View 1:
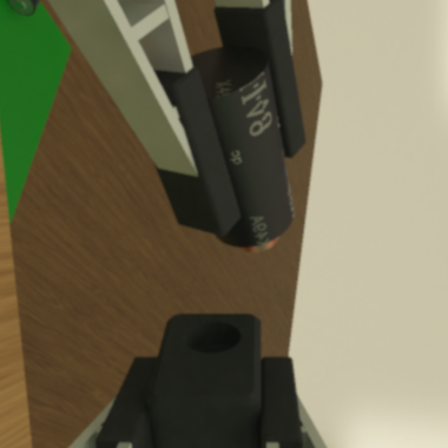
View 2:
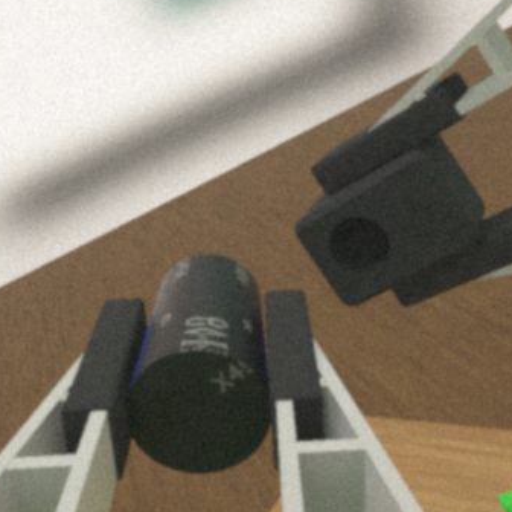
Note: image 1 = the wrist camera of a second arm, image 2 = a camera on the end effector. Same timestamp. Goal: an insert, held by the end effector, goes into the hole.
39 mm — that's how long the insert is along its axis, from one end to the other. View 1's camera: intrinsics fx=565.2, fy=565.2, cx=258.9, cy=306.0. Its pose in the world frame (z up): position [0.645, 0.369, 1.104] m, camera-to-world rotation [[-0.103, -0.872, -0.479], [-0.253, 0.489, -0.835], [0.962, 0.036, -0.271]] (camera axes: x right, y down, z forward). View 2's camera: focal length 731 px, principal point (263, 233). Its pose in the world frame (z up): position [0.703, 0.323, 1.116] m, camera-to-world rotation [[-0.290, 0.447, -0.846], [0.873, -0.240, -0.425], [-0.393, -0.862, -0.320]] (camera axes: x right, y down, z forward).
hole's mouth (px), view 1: (212, 336)
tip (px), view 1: (258, 238)
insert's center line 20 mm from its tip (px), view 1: (237, 162)
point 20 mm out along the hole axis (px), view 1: (208, 242)
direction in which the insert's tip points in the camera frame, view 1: [0.20, 0.66, 0.72]
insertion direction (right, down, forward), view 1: [0.00, 0.86, 0.51]
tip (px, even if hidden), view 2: (211, 287)
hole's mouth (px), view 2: (359, 245)
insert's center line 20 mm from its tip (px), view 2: (205, 343)
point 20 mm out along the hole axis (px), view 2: (331, 293)
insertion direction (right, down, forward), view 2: [0.33, -0.35, 0.88]
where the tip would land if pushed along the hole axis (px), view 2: (232, 265)
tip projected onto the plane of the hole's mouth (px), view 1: (258, 279)
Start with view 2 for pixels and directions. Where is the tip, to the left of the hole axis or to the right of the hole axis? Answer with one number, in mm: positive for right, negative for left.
-24.8
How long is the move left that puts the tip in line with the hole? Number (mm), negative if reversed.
-24.8
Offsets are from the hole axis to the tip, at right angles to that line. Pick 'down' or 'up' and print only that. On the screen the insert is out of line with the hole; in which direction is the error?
down
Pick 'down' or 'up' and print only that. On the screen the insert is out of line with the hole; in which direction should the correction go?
up
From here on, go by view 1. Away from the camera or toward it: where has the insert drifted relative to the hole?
Away from it
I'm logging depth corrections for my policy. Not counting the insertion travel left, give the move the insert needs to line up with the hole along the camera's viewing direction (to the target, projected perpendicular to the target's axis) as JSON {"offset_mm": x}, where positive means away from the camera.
{"offset_mm": -23.9}
